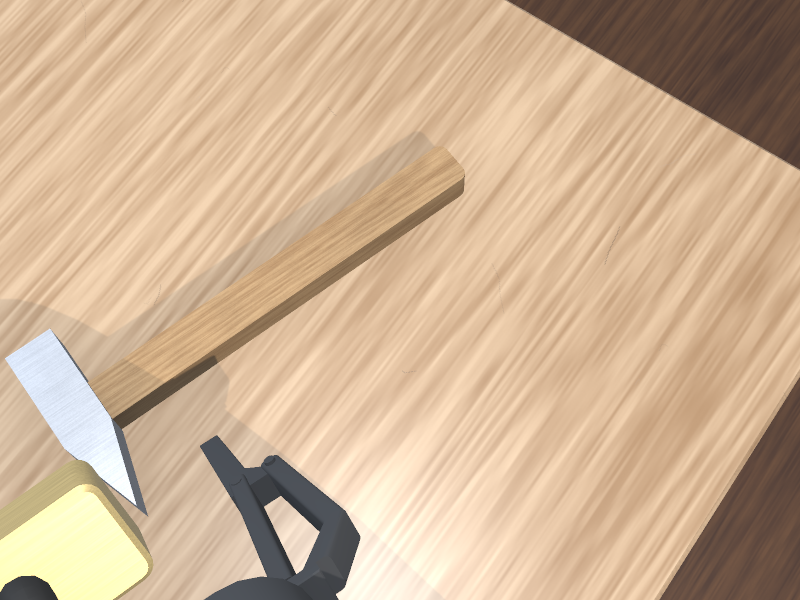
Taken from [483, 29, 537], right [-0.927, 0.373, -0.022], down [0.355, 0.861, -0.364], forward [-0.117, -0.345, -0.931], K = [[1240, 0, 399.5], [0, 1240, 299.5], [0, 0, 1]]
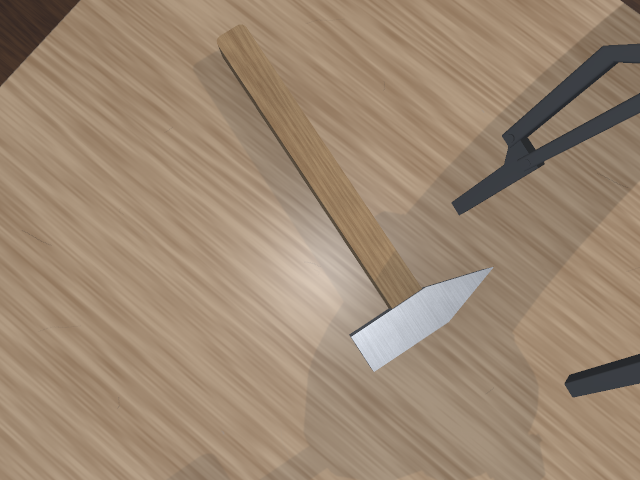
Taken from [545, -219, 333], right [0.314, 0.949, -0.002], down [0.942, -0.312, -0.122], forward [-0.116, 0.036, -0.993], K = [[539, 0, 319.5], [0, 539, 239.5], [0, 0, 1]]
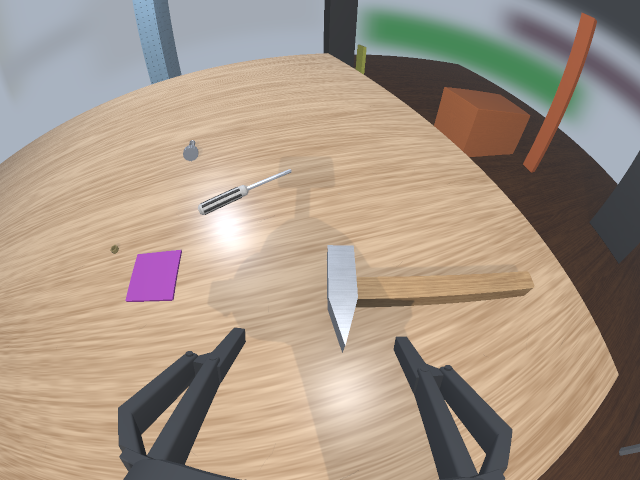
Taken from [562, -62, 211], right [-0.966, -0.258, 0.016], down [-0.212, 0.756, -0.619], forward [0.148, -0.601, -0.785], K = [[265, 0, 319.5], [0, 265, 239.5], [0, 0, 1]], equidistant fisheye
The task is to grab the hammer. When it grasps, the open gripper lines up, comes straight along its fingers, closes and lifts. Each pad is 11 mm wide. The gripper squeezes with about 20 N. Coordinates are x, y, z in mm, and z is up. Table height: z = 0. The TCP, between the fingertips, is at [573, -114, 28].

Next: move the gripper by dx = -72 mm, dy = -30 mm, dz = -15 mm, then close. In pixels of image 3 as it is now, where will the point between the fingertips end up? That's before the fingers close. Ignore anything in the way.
[416, 330]

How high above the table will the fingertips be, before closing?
14 mm

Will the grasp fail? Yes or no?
Yes
